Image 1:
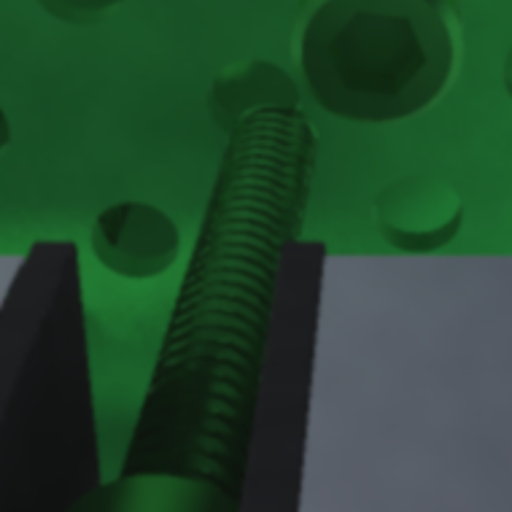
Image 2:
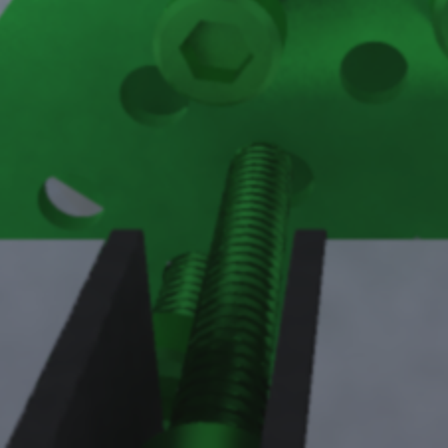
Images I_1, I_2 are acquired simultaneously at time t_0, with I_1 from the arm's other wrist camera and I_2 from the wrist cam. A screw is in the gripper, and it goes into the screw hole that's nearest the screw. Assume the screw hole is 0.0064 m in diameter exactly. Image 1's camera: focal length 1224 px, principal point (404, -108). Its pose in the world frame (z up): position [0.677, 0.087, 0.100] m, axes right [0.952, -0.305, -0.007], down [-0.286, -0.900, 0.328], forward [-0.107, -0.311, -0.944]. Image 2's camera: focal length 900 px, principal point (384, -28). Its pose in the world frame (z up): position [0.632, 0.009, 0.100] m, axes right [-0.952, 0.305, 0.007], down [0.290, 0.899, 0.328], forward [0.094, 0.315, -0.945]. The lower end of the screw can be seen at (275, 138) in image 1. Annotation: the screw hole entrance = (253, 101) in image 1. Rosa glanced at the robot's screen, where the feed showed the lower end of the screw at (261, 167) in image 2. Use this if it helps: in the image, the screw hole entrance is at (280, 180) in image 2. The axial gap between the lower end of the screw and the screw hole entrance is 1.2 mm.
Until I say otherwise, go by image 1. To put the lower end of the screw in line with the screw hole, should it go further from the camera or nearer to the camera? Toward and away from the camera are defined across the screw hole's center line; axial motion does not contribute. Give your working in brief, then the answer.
Image 1: leading end at (275, 138), screw hole at (253, 101)
Image 2: leading end at (261, 167), screw hole at (280, 180)
Let g be the gap along the axis, d the offset away from image 1's camera, and s the offset to the right in image 1
s ≈ 2.0 mm
In image 1 it looks 2.1 mm out along the axis: 0.5 g + 0.87 d - 0.02 s = 2.1
In image 2 it looks -0.9 mm out along the axis: 0.54 g - 0.84 d - 0.03 s = -0.9
Solving: g = 1.2 mm, d = 1.8 mm
So: Nearer
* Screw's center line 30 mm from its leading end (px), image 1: (183, 487)
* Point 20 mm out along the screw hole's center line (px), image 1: (206, 287)
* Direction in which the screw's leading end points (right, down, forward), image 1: [0.04, -0.33, 0.94]
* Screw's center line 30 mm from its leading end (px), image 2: (216, 429)
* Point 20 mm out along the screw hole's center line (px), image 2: (252, 329)
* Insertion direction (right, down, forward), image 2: [-0.01, -0.33, 0.94]
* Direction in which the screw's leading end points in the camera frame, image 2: [-0.04, -0.33, 0.94]
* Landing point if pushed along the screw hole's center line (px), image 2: (263, 161)
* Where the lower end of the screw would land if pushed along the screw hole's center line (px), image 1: (277, 129)
